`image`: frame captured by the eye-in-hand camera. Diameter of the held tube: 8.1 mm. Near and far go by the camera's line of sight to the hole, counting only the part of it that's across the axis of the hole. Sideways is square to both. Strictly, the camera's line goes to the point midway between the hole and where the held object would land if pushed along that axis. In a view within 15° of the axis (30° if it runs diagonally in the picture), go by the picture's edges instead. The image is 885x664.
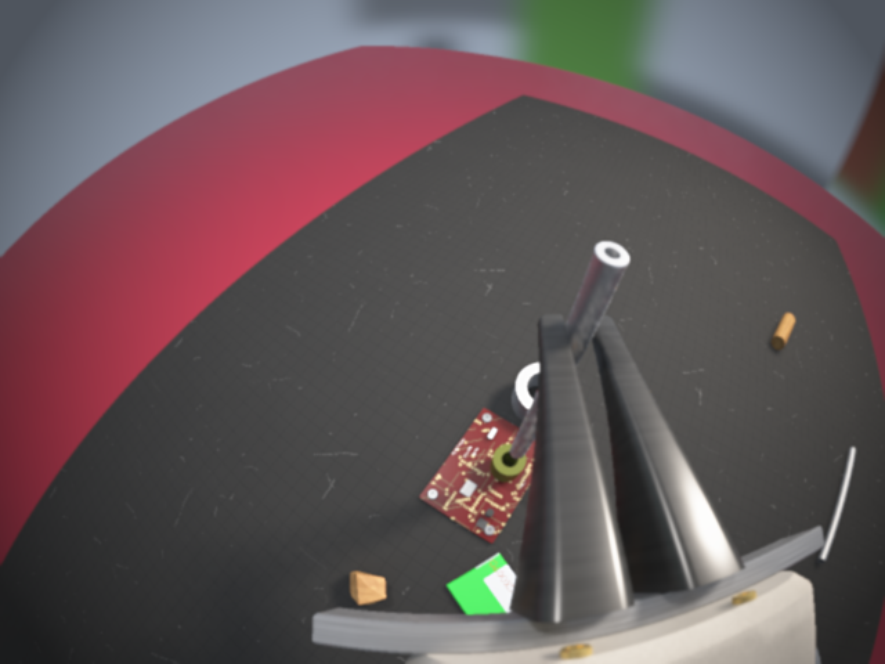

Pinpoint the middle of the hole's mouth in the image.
(509, 459)
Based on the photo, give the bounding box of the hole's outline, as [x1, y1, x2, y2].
[501, 451, 518, 467]
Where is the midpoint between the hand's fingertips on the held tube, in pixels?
(574, 318)
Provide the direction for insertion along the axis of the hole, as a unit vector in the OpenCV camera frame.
[0.00, 0.60, 0.80]
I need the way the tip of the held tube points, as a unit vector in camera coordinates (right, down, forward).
[0.00, 0.60, 0.80]
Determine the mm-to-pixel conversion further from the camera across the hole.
1.7
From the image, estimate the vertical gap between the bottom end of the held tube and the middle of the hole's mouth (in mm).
22.7 mm
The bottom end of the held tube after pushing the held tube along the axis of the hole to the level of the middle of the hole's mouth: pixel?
(510, 464)
